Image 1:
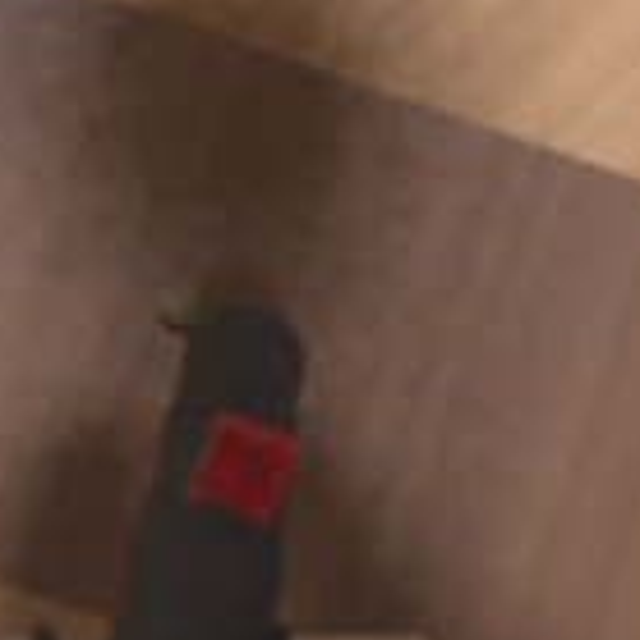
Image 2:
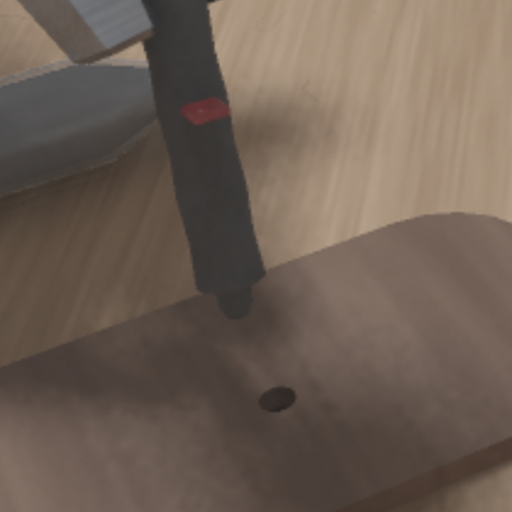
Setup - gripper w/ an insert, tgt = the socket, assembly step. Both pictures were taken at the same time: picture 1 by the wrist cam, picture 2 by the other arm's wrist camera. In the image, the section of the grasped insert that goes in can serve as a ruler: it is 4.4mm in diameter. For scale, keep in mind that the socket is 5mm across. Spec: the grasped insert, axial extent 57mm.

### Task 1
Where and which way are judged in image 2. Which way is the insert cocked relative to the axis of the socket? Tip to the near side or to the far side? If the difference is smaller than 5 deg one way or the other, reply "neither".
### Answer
near side
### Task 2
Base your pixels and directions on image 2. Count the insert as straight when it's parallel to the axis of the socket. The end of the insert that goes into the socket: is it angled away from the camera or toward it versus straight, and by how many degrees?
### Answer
Toward the camera, 16°
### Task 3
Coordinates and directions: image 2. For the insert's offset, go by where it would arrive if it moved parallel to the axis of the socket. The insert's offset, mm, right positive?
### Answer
-2.6 mm
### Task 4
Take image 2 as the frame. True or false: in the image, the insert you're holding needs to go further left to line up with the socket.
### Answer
False
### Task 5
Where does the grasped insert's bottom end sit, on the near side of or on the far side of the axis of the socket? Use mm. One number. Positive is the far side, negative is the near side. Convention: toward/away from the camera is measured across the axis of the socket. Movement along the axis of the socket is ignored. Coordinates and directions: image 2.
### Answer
-4.6
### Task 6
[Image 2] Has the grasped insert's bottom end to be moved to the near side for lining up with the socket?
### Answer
no
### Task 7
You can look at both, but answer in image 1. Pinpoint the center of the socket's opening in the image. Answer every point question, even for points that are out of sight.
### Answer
(184,306)
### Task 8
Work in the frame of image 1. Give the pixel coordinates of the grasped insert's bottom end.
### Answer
(250,328)
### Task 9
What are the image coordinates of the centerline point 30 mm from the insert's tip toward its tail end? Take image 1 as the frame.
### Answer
(202,582)
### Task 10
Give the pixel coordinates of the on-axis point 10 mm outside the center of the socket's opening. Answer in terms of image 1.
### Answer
(186,334)
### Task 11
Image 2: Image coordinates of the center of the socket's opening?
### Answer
(277,399)
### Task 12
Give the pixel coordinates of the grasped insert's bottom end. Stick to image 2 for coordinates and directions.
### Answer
(238,315)
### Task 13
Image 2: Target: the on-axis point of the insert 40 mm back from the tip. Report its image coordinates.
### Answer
(170,5)
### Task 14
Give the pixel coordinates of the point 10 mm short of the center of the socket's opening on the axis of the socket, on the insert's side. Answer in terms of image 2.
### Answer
(265,340)
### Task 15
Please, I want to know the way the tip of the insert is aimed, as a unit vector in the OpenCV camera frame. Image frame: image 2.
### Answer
[0.17, 0.95, 0.27]
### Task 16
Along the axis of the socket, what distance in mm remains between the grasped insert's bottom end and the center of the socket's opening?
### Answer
18.5 mm
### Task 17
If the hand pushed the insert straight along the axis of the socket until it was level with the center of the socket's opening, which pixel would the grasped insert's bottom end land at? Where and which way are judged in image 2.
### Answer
(263,426)
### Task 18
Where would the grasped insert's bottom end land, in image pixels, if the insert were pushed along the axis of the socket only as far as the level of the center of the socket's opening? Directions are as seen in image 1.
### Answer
(237,277)
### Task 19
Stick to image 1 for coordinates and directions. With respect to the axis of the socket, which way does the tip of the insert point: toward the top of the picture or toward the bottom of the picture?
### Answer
up
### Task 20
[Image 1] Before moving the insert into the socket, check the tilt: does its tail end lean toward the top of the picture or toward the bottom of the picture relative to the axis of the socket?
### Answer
down
